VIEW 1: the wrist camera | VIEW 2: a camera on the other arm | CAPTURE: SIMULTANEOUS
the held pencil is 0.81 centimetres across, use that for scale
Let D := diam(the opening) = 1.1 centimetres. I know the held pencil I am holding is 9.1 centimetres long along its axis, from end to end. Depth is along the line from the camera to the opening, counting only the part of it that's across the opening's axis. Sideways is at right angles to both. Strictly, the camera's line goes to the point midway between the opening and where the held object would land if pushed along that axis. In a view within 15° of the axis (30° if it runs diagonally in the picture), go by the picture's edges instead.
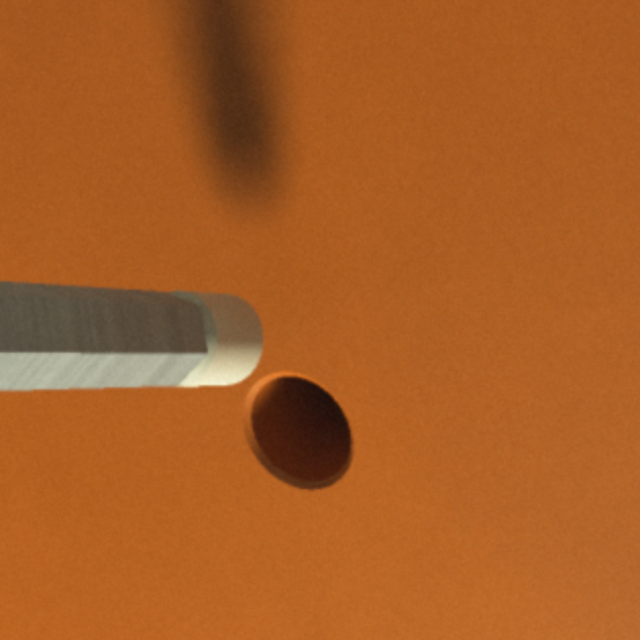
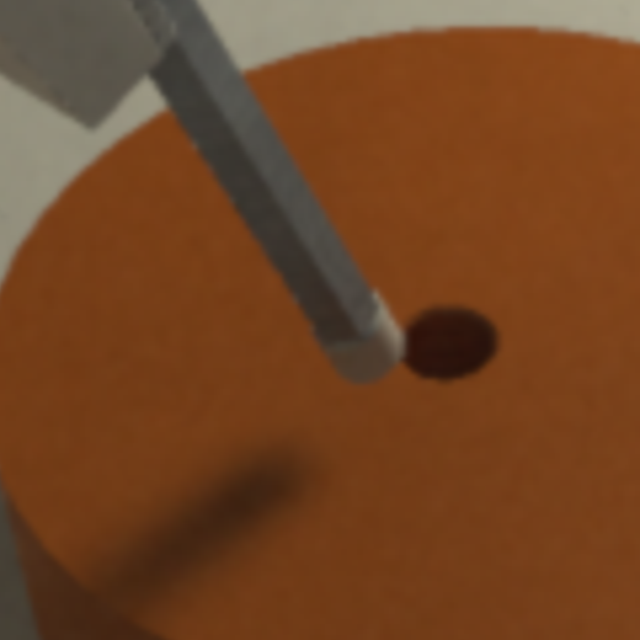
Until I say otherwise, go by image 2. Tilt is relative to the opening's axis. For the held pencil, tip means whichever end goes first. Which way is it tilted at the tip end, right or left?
right

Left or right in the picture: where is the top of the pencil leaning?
Left

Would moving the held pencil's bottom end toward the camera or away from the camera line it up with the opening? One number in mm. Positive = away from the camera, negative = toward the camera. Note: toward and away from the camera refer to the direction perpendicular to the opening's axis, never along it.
8.5

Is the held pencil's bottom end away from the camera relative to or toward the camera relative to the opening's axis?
toward

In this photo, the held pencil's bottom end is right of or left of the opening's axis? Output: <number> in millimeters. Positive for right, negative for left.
-8.3

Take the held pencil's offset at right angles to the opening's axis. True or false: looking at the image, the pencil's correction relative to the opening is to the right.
True

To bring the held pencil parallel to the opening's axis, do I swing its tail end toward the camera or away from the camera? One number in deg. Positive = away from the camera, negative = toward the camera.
14
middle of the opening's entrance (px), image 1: (297, 431)
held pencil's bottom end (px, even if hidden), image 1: (231, 339)
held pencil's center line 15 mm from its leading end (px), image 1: (127, 337)
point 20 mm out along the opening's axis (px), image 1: (181, 524)
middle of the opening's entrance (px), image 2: (445, 342)
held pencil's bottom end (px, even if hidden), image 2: (370, 355)
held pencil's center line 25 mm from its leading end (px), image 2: (293, 232)
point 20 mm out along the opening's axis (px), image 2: (436, 206)
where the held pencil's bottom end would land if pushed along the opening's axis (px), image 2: (374, 401)
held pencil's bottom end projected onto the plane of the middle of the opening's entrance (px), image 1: (270, 313)

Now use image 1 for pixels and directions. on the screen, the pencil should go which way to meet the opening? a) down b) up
a

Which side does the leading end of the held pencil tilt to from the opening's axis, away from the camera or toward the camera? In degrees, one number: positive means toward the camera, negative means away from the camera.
-11

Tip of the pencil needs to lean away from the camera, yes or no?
No
